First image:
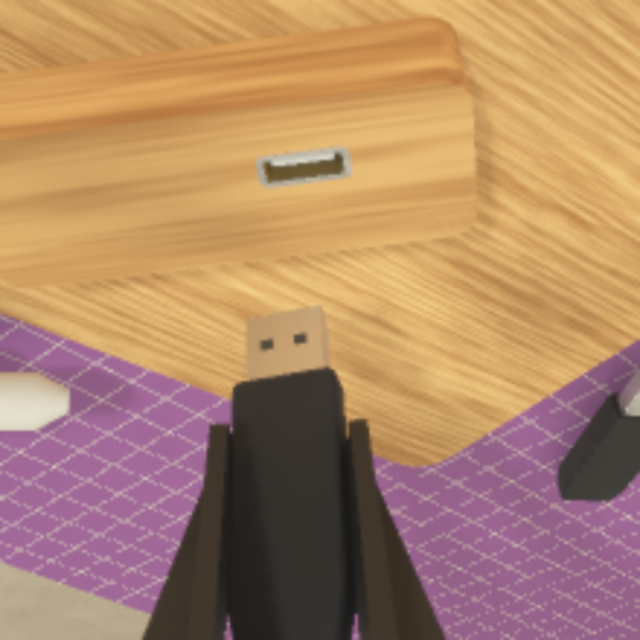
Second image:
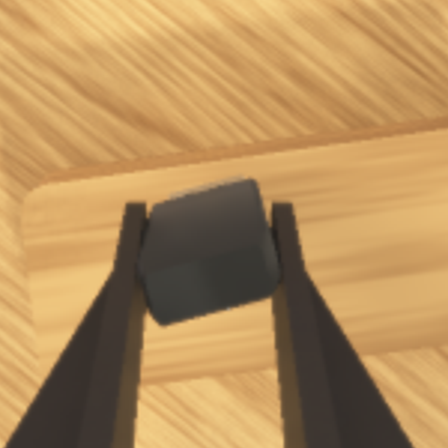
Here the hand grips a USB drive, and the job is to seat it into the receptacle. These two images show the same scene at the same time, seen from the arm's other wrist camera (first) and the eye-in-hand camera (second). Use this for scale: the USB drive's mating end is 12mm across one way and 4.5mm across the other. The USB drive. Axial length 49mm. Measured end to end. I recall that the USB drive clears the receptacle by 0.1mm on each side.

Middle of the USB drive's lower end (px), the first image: (287, 318)
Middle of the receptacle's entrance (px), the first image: (304, 167)
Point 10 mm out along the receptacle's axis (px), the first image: (306, 216)
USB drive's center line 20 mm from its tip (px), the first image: (289, 436)
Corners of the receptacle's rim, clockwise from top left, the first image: (262, 161), (341, 151), (345, 172), (267, 182)
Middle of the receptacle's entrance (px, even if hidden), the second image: (190, 293)
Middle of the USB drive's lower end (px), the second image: (209, 198)
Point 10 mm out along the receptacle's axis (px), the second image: (188, 311)
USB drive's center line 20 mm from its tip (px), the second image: (209, 226)
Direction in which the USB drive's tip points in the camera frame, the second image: [0.00, 0.05, 1.00]
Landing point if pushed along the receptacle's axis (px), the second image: (210, 181)
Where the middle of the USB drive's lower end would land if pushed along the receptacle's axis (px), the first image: (284, 245)
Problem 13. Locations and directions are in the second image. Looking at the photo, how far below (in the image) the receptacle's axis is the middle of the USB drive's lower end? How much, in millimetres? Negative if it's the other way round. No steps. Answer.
-18.4
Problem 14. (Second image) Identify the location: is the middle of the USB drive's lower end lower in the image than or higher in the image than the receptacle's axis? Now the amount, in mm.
18.4 mm higher
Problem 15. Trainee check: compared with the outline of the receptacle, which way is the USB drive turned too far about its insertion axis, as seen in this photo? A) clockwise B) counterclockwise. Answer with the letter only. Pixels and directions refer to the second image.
B
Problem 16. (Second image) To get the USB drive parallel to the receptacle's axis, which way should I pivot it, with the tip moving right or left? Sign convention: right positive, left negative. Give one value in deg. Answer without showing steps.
1
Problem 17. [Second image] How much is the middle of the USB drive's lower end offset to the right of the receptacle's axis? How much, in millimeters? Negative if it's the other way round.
3.2
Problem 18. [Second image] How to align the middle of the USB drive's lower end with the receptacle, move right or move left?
Left
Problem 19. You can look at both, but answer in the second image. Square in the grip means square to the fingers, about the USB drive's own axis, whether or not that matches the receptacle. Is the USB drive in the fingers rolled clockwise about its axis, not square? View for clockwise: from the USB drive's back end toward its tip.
No
